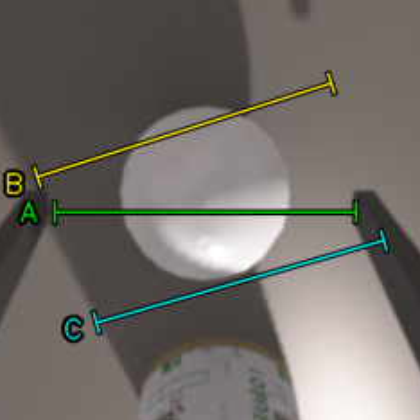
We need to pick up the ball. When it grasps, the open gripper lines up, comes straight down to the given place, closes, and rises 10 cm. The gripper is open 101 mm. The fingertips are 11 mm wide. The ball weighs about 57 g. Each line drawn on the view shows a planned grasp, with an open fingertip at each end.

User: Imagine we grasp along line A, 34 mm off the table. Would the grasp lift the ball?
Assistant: Yes
